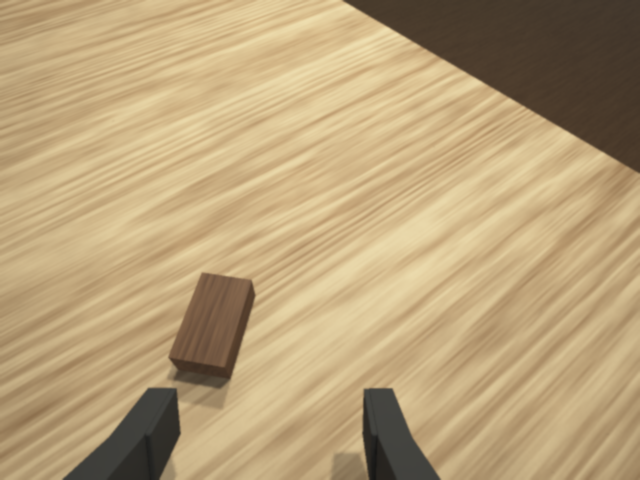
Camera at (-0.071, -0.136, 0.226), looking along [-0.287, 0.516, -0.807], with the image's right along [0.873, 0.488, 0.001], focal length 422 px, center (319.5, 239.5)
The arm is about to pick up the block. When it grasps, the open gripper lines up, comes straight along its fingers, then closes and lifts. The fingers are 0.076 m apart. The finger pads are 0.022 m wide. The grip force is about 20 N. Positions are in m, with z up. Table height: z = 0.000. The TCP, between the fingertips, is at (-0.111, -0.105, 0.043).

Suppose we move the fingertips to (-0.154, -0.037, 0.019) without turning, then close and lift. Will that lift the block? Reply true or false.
false
